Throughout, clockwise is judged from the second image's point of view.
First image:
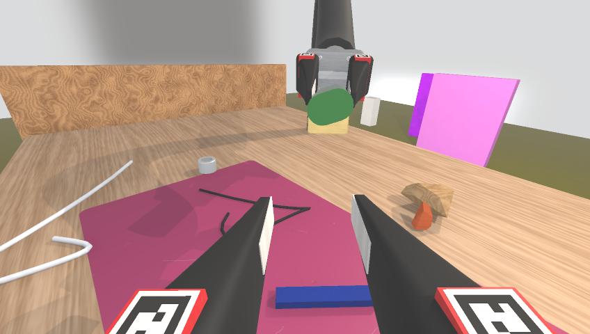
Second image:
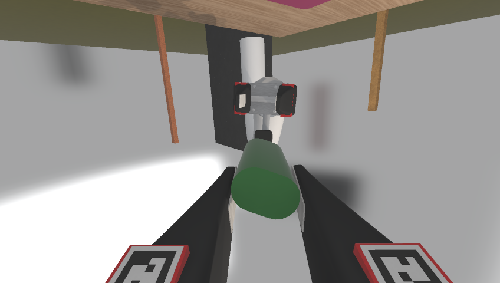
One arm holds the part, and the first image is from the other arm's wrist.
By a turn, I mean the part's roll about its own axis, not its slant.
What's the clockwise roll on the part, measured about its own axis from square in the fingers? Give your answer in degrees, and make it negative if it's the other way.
21

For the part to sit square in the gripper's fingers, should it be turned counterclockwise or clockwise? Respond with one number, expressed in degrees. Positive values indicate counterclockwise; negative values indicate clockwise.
21
